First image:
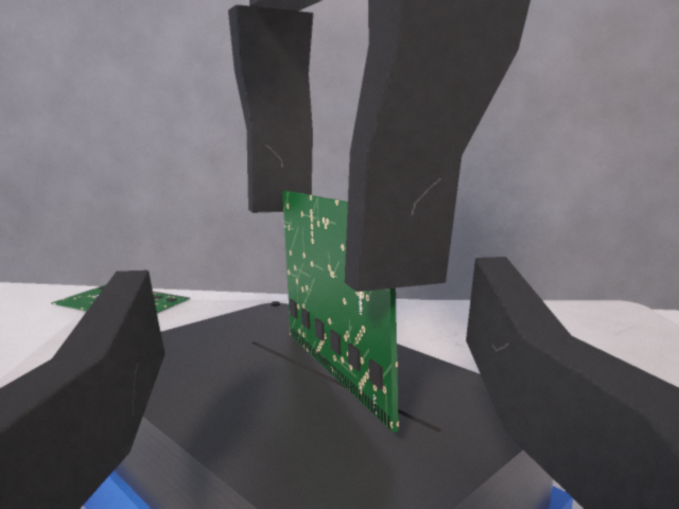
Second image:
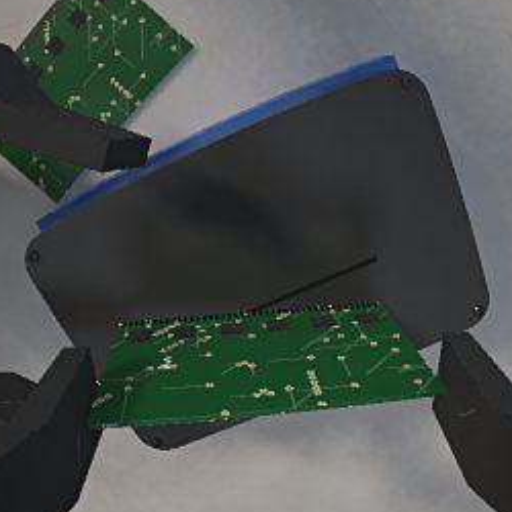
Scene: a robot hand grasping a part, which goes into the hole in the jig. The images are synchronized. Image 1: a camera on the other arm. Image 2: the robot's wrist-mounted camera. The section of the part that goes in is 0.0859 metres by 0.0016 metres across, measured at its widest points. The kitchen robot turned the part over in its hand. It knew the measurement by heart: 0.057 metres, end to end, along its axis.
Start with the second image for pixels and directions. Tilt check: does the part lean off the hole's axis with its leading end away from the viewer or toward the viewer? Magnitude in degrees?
Away, 1°
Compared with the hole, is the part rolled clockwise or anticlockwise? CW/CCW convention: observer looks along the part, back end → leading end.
Clockwise
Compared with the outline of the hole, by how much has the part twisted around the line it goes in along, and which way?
Clockwise, 22°.
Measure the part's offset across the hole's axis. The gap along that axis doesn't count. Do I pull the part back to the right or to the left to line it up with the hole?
right
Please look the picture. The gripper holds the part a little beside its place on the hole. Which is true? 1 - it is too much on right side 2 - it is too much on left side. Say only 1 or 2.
2
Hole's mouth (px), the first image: (331, 379)
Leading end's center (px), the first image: (332, 373)
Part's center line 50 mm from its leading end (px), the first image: (326, 220)
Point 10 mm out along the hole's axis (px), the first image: (331, 351)
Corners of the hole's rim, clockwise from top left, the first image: (253, 344), (257, 342), (437, 427), (433, 429)
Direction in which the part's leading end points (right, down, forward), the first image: [0.04, 0.98, 0.18]
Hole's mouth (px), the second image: (256, 310)
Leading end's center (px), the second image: (250, 313)
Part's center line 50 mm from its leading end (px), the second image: (269, 396)
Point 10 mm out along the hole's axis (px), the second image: (257, 323)
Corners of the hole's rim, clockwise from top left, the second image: (146, 355), (371, 257), (373, 263), (149, 359)
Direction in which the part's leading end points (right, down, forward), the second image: [-0.16, -0.43, 0.89]
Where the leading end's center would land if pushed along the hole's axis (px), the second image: (250, 309)
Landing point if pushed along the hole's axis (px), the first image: (332, 381)
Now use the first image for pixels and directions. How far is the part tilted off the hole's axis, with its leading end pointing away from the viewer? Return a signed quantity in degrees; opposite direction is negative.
-3
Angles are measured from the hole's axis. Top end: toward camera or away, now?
away
